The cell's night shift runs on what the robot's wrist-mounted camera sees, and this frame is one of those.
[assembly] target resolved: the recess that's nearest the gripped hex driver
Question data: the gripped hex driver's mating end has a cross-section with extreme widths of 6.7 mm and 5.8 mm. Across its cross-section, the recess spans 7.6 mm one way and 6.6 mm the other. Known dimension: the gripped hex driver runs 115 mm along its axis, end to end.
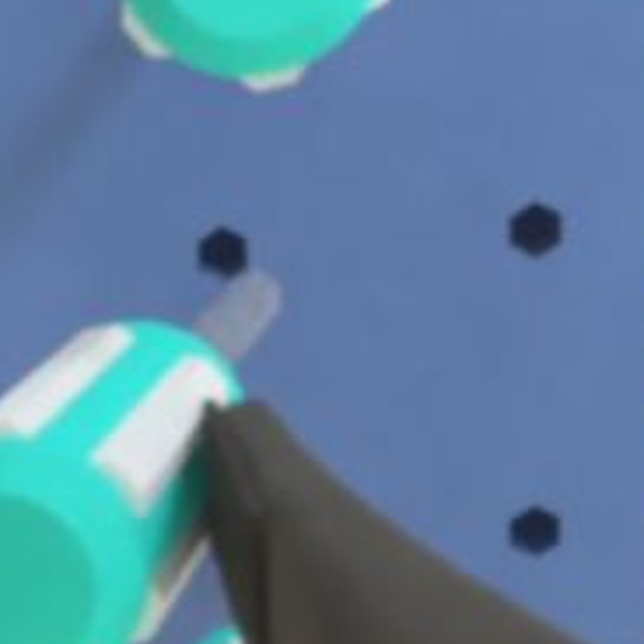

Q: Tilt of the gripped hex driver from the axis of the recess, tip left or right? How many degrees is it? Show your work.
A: Tip at x=256, y=295
50 mm back along its center line: x=176, y=386
If it were straight, that would be at x=282, y=382
The difference has a component of 105.5 px left
At about 9.71 px/mm, that's 105.5 / 9.71 = 10.9 mm
Its back end leans asin(10.9 / 50) = 13° that way, so its tip points right
Answer: 13° right

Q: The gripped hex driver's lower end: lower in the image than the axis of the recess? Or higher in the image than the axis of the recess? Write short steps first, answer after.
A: Tip at x=256, y=295, recess at x=222, y=254
Gap along the axis ≈ 8.3 mm
Pushed straight in, it lands at x=252, y=284
Its miss has a component of 29.5 px down in the image
Scale that way ≈ 7.61 px/mm
Offset = 29.5 / 7.61 = 3.9 mm
Answer: lower

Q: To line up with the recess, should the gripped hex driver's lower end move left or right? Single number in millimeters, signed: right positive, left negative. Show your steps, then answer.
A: Tip at x=256, y=295, recess at x=222, y=254
Gap along the axis ≈ 8.3 mm
Pushed straight in, it lands at x=252, y=284
Its miss has a component of 31.5 px right
Scale that way ≈ 7.7 px/mm
Offset = 31.5 / 7.7 = 4.1 mm
Answer: -4.1

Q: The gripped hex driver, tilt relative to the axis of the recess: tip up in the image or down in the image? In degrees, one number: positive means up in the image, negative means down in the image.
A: 1

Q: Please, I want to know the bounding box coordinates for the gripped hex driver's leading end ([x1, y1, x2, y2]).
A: [236, 274, 276, 316]

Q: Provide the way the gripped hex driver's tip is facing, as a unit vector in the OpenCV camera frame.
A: [0.32, -0.32, 0.89]

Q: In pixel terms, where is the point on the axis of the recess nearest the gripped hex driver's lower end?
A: x=225, y=264
